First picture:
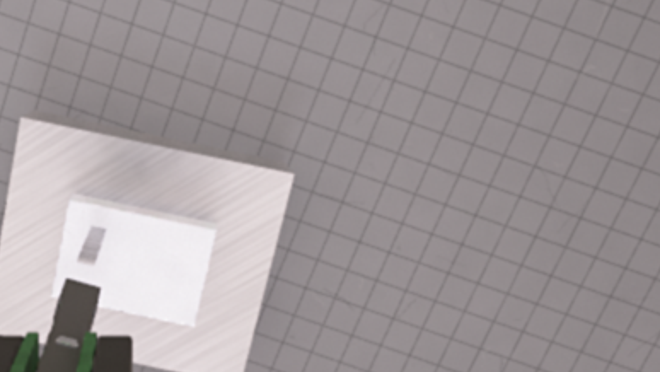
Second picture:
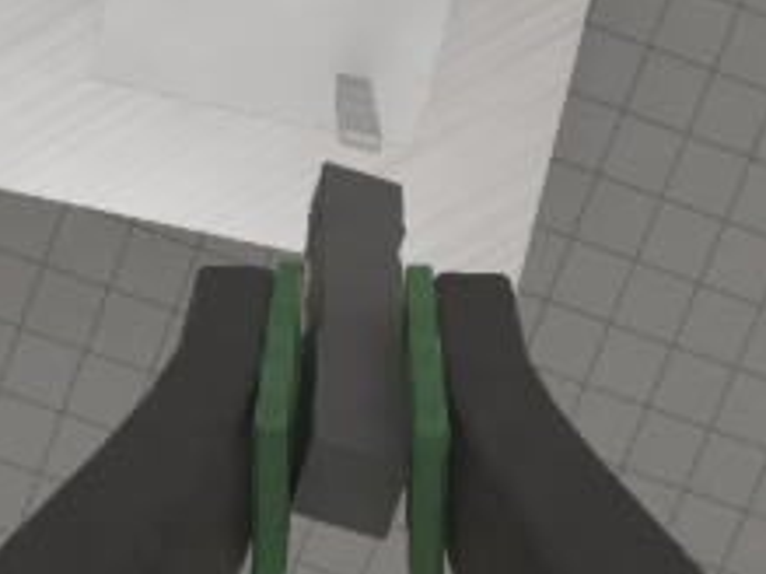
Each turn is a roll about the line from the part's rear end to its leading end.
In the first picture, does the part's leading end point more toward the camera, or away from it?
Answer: Away
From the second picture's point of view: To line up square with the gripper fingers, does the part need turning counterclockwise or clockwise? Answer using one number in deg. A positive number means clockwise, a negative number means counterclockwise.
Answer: -16
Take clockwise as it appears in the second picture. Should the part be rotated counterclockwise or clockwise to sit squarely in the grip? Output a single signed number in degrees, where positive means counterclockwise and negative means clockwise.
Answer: 16
